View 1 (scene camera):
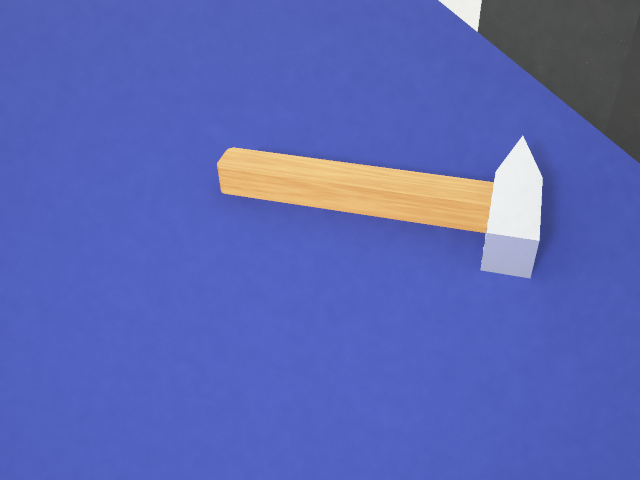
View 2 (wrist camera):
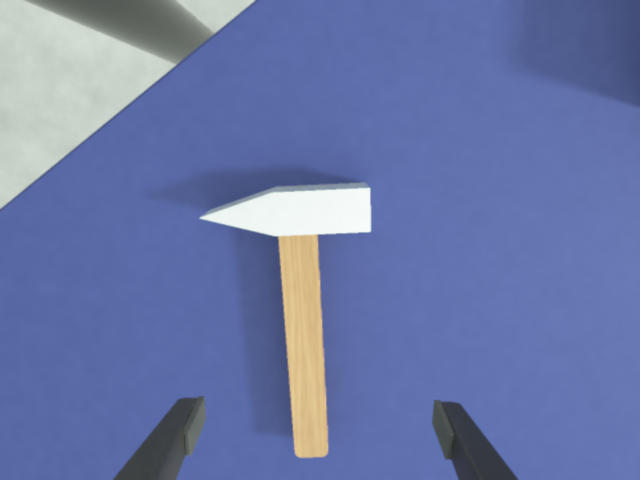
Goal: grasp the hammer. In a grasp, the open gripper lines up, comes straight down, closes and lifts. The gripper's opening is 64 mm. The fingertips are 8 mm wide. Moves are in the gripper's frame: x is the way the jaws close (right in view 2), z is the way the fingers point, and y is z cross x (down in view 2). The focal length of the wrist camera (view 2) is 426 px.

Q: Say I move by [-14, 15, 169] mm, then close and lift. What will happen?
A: It's held firmly, and lifts cleanly.

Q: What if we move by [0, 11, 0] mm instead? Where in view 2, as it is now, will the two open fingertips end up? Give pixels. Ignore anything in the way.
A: [207, 441] and [429, 445]

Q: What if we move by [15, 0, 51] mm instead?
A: [277, 325] and [438, 328]
